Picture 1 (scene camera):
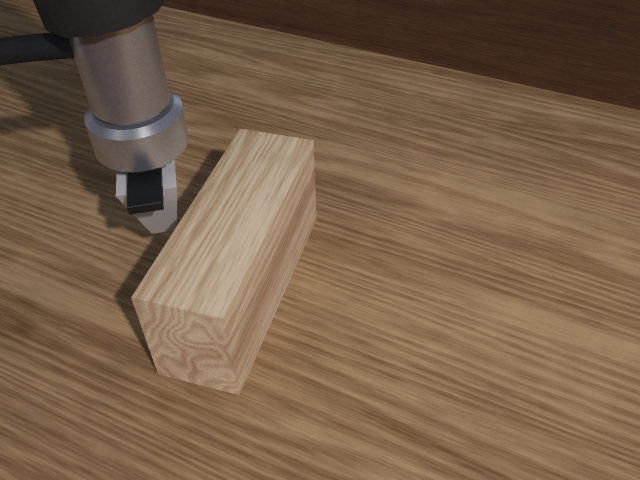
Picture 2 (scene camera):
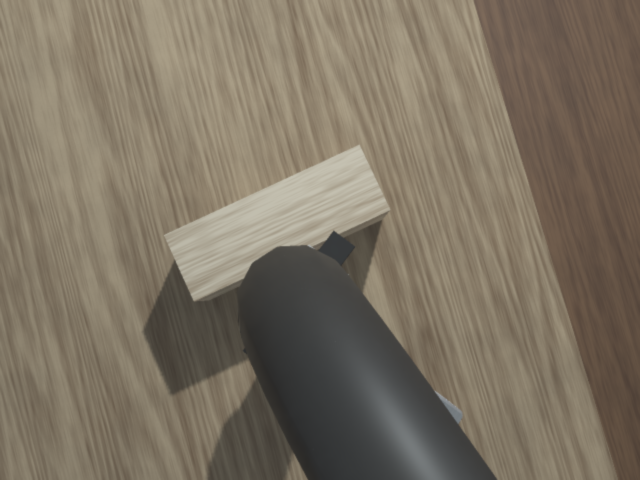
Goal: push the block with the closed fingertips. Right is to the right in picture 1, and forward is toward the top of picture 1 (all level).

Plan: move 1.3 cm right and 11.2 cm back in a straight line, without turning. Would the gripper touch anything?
Yes.
